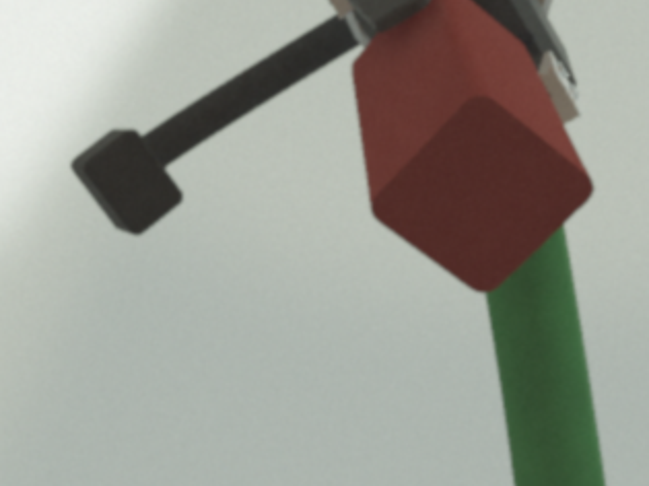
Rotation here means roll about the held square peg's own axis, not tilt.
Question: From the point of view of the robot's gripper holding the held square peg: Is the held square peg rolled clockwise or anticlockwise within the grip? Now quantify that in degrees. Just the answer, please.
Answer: clockwise, 18°
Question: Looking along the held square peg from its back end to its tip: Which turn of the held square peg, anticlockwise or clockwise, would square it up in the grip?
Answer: anticlockwise
